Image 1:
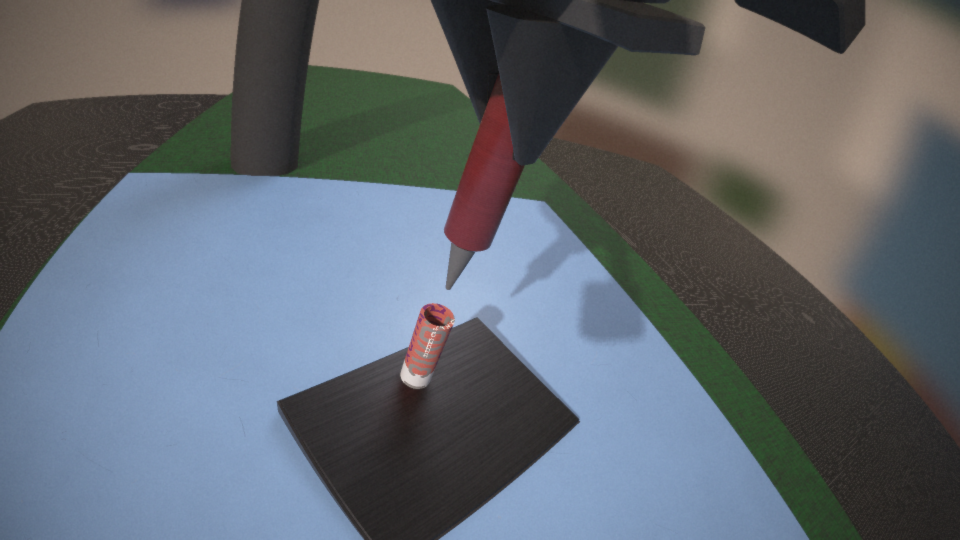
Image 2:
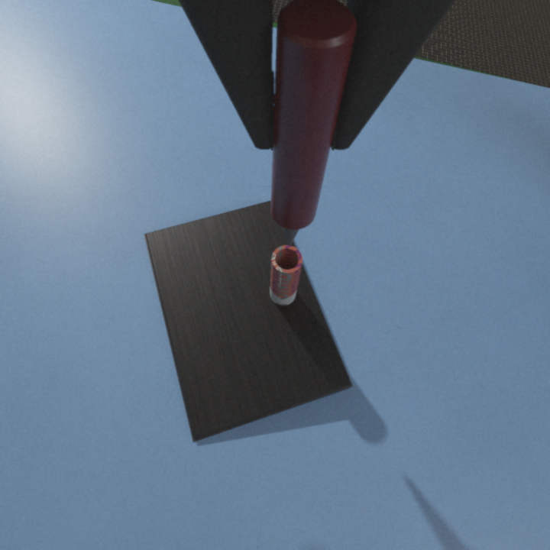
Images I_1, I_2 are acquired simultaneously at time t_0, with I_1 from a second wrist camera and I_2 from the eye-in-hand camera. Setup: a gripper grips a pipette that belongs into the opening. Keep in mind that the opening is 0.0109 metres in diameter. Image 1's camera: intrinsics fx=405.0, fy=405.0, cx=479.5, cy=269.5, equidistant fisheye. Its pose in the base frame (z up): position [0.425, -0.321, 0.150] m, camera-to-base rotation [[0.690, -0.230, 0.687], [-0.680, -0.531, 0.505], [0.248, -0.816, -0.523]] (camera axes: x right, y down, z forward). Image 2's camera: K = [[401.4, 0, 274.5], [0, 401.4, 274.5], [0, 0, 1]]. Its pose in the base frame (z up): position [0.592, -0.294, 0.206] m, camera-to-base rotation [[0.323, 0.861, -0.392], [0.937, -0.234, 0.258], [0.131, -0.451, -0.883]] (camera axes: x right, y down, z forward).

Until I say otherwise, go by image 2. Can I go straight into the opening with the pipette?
Yes. It's lined up and straight, so guide it straight in.
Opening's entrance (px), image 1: x=437, y=316
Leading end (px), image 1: x=448, y=288
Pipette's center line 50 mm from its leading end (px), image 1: x=494, y=166
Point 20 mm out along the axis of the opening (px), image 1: x=451, y=277
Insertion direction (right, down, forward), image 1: [-0.32, 0.75, 0.57]
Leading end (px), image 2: x=289, y=242
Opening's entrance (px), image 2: x=287, y=258
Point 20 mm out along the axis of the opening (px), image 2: x=289, y=236
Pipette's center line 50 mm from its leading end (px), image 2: x=299, y=161
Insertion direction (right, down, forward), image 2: [-0.03, 0.42, 0.91]
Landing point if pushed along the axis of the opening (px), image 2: x=287, y=259
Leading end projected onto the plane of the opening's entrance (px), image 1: x=437, y=315
